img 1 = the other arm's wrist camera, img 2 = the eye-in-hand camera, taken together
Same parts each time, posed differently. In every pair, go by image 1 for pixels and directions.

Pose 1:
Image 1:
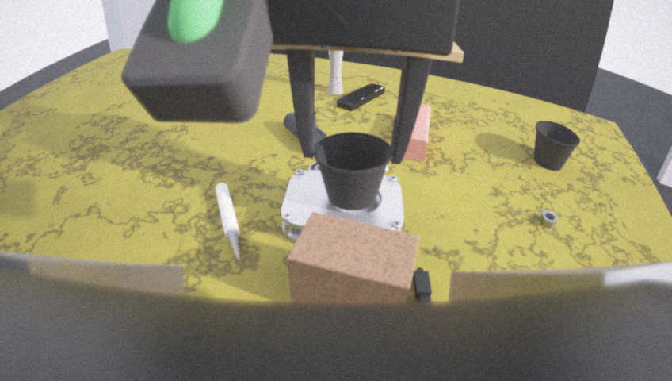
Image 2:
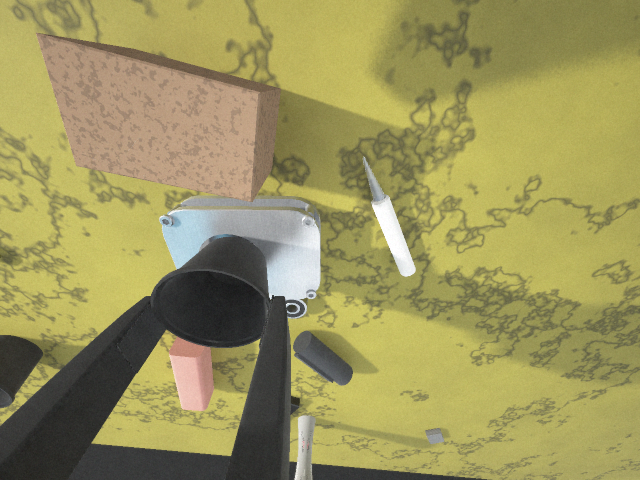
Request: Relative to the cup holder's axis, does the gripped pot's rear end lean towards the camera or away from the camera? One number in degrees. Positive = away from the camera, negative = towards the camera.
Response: +1

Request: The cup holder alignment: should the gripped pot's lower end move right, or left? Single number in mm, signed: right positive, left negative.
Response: +2

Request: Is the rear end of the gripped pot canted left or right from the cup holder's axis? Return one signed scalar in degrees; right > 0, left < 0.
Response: -2

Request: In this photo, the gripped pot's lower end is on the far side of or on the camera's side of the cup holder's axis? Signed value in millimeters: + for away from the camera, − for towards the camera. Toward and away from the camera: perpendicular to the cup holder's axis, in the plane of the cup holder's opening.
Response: -2
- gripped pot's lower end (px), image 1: [352, 194]
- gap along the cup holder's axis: 3 mm

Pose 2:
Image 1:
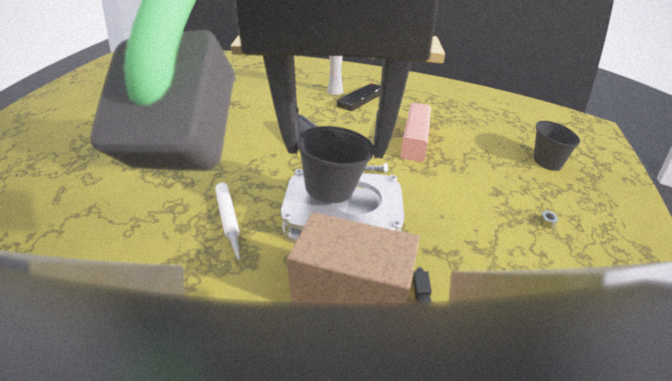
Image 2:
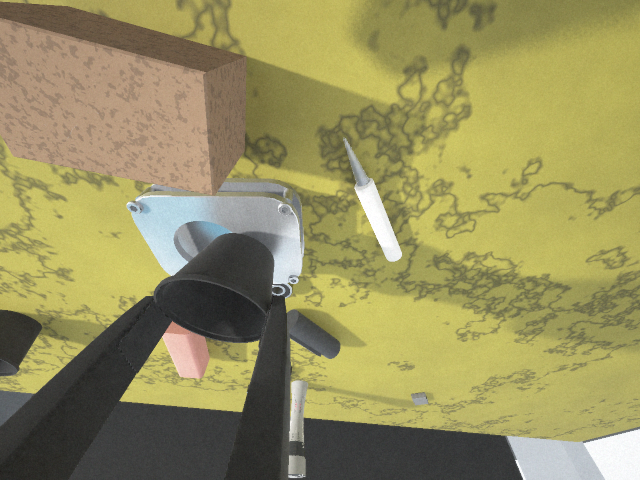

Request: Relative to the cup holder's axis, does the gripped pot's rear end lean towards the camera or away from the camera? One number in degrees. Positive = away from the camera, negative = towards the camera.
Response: +2

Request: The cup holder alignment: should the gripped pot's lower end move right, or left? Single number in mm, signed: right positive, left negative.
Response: +18

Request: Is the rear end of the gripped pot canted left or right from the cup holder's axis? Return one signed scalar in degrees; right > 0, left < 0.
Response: +6

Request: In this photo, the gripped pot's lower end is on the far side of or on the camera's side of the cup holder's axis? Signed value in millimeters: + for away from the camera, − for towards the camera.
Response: +2
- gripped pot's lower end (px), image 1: [329, 188]
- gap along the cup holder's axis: 4 mm
